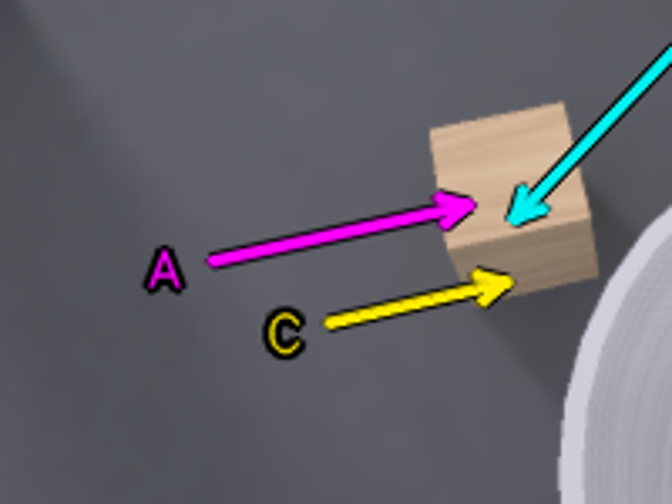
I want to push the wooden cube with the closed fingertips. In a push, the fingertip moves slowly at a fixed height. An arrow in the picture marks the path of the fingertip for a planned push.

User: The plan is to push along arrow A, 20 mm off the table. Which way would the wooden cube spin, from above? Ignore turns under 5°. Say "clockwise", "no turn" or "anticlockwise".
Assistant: no turn
